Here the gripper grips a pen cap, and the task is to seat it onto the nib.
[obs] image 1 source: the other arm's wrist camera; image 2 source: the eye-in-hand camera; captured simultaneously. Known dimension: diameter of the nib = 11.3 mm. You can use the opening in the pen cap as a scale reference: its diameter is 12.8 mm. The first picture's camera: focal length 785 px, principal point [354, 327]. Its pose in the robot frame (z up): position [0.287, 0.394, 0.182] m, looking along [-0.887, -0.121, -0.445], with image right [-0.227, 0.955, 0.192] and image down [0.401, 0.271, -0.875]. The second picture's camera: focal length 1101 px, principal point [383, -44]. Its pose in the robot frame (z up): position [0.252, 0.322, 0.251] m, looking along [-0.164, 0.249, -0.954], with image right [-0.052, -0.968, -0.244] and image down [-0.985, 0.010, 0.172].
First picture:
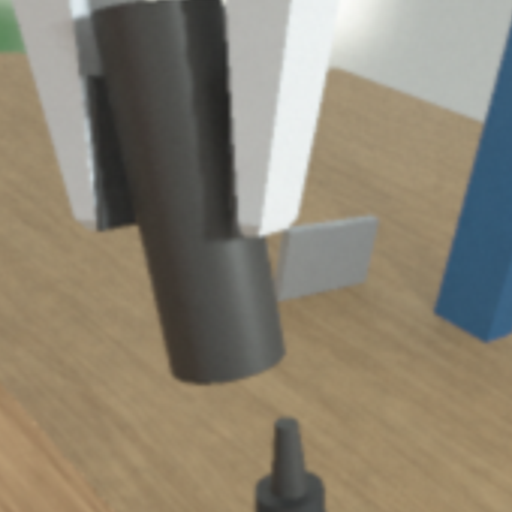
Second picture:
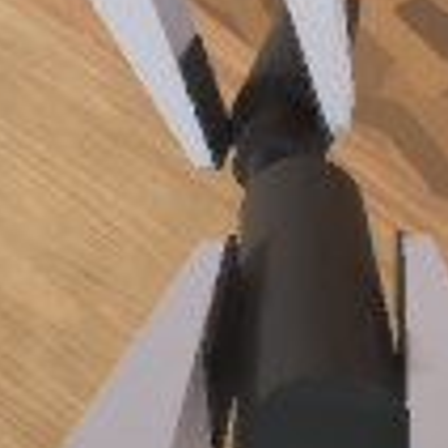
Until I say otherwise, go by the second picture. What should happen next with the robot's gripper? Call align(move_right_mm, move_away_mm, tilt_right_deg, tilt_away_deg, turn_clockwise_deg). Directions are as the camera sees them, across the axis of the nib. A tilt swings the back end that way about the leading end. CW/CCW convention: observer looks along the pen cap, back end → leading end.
align(-6.2, 4.0, -8, 1, 0)
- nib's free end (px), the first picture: [286, 422]
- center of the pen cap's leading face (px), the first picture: [229, 362]
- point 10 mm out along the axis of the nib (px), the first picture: [283, 357]
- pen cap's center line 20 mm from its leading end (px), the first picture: [200, 217]
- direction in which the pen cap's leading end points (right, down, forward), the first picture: [0.14, 0.94, 0.31]
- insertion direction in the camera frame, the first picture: [0.01, 0.93, 0.38]
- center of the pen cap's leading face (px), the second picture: [302, 213]
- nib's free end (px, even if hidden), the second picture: [256, 197]
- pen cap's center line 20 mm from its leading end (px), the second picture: [310, 298]
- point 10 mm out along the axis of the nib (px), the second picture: [245, 230]
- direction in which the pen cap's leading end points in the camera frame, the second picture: [-0.11, -0.23, 0.97]
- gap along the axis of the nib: 9.3 mm
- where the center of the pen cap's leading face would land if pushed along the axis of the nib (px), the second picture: [309, 183]
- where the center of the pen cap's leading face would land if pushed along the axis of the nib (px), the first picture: [233, 423]
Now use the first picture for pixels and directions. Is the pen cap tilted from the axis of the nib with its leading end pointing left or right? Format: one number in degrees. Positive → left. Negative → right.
-7
